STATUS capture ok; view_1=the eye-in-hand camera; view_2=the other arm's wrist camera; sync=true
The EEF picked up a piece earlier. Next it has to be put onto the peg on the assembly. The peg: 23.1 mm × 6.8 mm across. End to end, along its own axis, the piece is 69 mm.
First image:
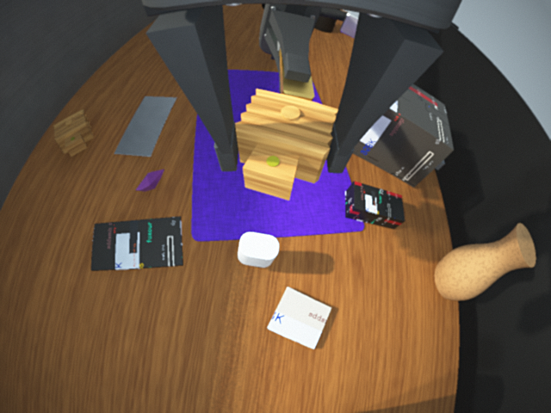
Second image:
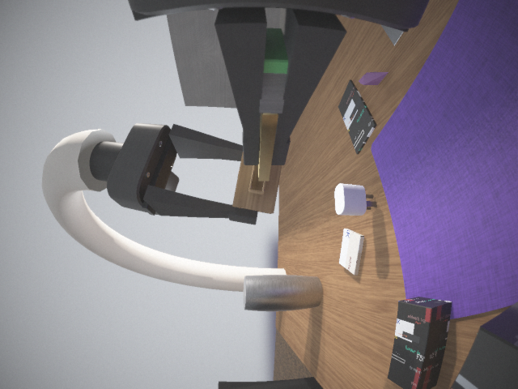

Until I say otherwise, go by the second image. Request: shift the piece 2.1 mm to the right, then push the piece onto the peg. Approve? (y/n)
No. Tilt the piece's tail end 18 degrees toward the viewer, pivoting on its leading end. Twist it 11 degrees clockwise, as seen from its tail end. Then make that move, and push it straight on.
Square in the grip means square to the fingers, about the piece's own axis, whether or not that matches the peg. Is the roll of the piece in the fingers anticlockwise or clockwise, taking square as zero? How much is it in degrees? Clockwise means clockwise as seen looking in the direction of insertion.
0 degrees
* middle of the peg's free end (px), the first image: (297, 97)
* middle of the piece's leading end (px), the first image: (299, 104)
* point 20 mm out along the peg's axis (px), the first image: (299, 117)
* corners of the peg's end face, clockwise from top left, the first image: (285, 93), (311, 98), (310, 102), (283, 97)
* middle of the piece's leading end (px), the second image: (259, 173)
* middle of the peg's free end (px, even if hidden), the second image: (263, 167)
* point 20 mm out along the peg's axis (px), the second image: (261, 180)
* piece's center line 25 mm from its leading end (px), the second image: (258, 178)
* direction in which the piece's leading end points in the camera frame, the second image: [0.01, -0.07, -1.00]
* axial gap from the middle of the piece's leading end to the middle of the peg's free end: 8.5 mm
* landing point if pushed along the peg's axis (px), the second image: (259, 167)
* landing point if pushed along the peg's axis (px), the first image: (298, 95)
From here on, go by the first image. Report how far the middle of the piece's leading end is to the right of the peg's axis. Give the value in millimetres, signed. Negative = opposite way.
0.7
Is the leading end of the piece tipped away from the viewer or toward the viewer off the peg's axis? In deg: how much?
6 degrees away
